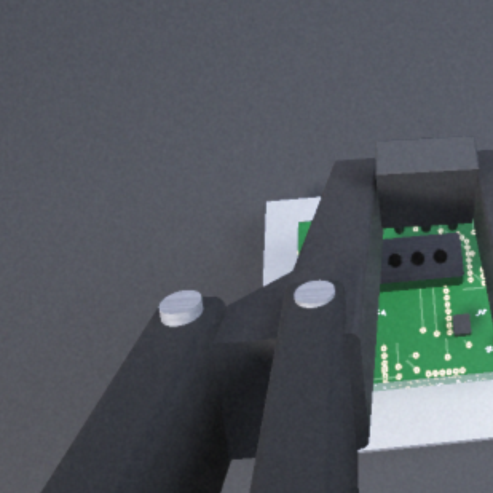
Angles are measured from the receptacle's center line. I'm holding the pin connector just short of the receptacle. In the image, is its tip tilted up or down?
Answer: Down
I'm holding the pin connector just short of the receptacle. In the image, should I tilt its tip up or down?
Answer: Up
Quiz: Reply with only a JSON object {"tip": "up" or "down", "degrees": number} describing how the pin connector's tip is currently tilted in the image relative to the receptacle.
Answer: {"tip": "down", "degrees": 6}
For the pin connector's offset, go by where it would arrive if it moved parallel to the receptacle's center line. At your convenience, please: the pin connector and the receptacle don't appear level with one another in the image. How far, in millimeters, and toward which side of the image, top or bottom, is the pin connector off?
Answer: Toward the bottom, 1 mm
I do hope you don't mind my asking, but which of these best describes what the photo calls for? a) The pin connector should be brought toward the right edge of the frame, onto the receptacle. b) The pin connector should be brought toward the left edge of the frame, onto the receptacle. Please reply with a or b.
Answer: b
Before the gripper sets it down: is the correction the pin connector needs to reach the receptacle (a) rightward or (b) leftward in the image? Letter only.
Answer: b
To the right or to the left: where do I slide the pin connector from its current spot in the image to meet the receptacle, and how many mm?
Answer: To the left, 2 mm
